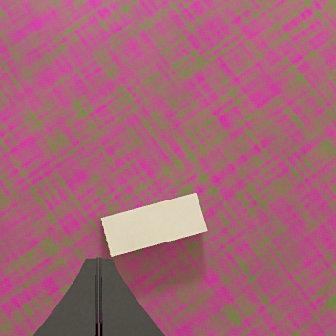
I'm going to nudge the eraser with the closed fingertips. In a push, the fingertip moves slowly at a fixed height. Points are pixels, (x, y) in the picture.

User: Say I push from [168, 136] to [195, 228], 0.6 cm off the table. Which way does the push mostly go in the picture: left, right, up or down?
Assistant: down

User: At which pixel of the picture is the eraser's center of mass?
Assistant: [152, 224]

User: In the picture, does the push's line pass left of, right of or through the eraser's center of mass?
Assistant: Right of it

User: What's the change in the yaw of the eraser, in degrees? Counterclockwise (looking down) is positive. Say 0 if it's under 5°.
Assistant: -44
